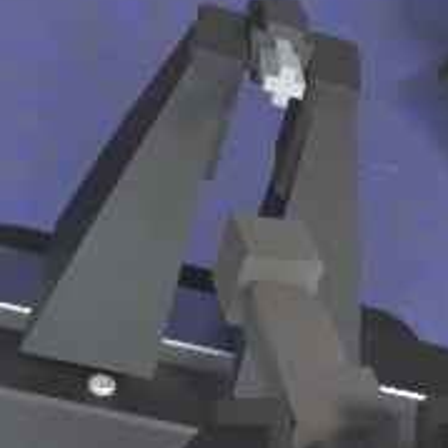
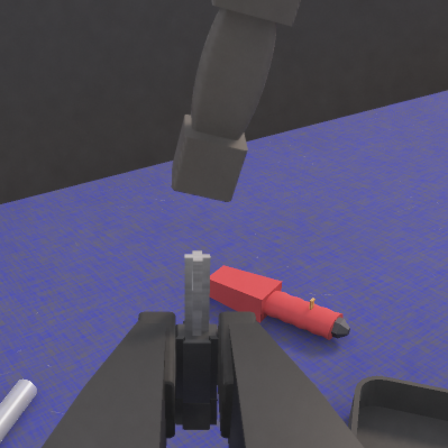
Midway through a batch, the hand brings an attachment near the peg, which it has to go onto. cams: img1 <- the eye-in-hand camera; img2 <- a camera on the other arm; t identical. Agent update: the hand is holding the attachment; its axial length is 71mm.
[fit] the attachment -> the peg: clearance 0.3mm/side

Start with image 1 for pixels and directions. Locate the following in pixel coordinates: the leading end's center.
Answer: (257, 250)

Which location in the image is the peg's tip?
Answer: (284, 87)

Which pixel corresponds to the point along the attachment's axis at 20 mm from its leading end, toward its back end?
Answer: (288, 330)

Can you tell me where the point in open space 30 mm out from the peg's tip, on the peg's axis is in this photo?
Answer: (294, 140)

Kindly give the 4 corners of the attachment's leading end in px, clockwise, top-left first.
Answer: (229, 212), (306, 220), (285, 286), (210, 279)

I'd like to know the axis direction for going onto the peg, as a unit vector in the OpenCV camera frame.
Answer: [-0.06, -0.41, 0.91]

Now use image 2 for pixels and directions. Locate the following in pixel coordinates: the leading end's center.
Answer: (200, 183)

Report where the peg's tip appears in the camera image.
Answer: (197, 255)

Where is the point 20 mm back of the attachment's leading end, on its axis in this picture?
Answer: (228, 87)

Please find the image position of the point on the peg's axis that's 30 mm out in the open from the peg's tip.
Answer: (198, 136)

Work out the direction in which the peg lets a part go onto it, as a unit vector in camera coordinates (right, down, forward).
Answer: [0.00, 0.91, 0.41]

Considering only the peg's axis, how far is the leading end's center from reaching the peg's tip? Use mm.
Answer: 24 mm

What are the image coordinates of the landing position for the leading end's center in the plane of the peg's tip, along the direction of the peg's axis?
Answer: (199, 290)

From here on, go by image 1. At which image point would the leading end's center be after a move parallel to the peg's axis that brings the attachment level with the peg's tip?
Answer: (253, 197)

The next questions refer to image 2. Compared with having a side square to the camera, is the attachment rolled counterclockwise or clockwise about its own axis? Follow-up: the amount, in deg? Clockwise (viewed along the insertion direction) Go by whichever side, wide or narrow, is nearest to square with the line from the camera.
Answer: 9 deg counterclockwise

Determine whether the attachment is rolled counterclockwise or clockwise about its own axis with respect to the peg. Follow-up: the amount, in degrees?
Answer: 1 deg counterclockwise

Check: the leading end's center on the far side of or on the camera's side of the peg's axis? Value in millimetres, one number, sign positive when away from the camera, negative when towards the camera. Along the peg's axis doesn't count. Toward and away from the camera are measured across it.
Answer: -19

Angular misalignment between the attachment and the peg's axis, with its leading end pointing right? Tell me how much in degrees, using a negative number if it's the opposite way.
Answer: -14

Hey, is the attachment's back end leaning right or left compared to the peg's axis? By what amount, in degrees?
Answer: 14 deg right

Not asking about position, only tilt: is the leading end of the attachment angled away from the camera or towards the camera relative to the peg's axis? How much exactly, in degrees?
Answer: 10 deg away
